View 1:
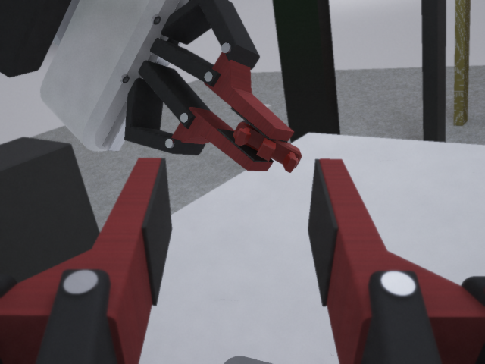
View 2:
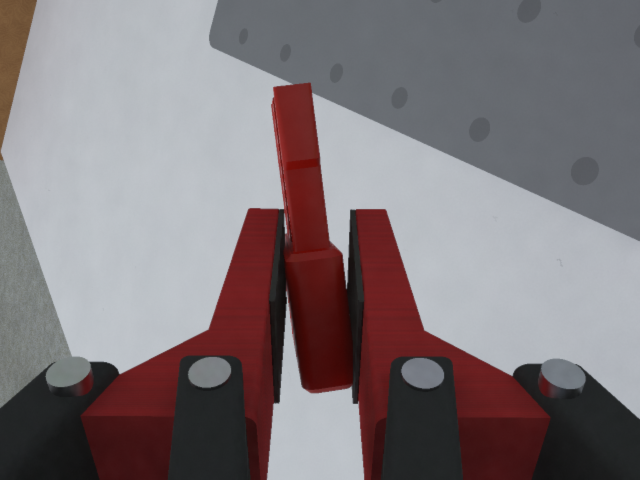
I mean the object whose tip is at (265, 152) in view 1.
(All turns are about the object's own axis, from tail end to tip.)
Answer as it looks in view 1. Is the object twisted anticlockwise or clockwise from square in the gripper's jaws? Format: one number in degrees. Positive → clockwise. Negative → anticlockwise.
-5
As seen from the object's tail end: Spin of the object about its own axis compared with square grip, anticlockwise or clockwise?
Clockwise
